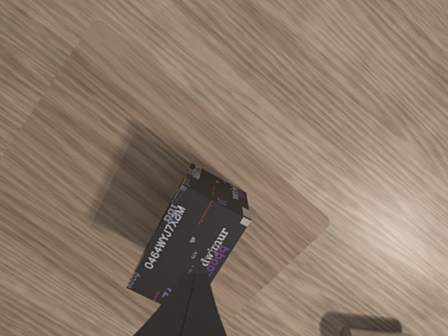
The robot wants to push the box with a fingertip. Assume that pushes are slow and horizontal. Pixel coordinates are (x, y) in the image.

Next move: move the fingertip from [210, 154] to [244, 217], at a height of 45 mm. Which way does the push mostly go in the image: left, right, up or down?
down

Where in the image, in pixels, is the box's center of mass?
[190, 236]

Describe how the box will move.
It slides, and turns clockwise by about 20° (seen from above).
